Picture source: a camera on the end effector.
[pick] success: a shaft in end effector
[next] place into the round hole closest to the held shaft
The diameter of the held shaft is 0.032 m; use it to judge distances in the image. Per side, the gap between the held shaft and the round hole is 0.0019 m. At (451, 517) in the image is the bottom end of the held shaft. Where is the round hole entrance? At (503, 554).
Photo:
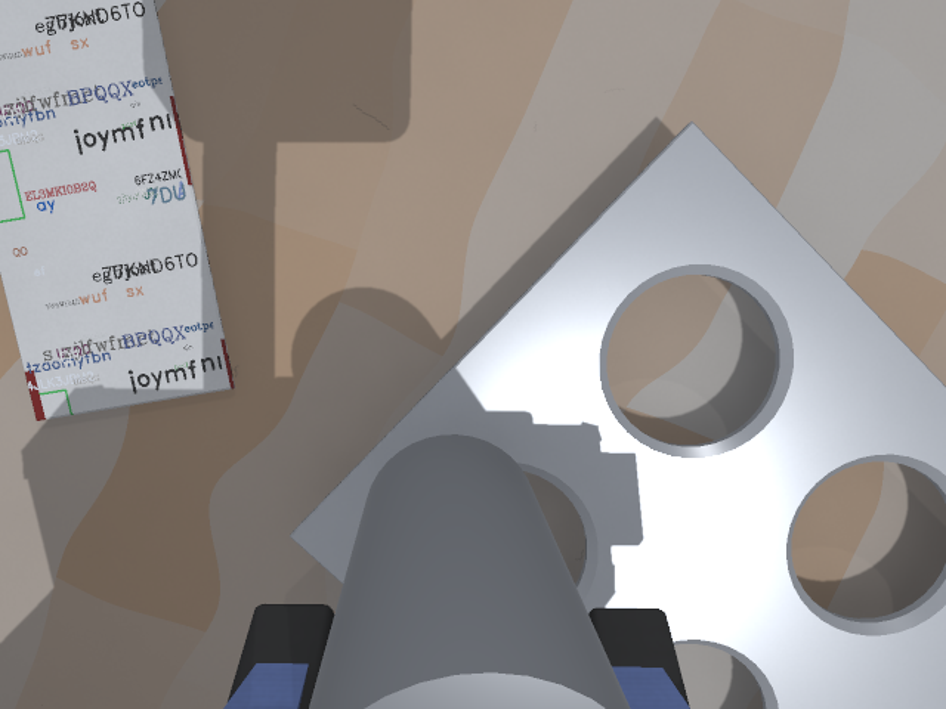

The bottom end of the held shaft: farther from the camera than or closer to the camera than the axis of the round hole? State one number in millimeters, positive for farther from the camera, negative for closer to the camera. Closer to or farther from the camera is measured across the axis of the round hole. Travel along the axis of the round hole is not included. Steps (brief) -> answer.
Tip at (451, 517), round hole at (503, 554)
Gap along the axis ≈ 11.6 mm
Pushed straight in, it lands at (452, 495)
Its miss has a component of 61.2 px closer to the camera
Scale that way ≈ 4.65 px/mm
Offset = 61.2 / 4.65 = 13.2 mm
Answer: -13.2
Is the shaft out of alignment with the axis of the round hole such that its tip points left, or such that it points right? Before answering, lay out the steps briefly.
Tip at (451, 517)
30 mm back along its center line: (458, 613)
If it were straight, that would be at (445, 601)
The difference has a component of 12.8 px right
At about 7.43 px/mm, that's 12.8 / 7.43 = 1.7 mm
Its back end leans asin(1.7 / 30) = 3° that way, so its tip points left
Answer: left
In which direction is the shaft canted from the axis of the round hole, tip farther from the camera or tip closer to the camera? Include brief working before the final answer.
If it were straight, the shaft would be seen about 22° from end-on
It's seen about 25° from end-on
Its back end leans 25 - 22 = 3° farther from the camera, so its tip points closer to the camera
Answer: closer
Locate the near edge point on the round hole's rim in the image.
(499, 471)
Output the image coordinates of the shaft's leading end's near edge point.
(446, 434)
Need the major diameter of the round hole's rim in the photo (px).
171
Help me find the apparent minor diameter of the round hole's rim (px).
163
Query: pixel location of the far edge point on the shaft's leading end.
(455, 595)
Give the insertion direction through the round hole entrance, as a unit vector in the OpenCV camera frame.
[-0.01, -0.10, 0.99]
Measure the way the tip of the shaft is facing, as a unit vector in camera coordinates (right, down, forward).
[-0.07, -0.16, 0.99]
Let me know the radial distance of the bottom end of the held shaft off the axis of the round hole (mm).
16.5
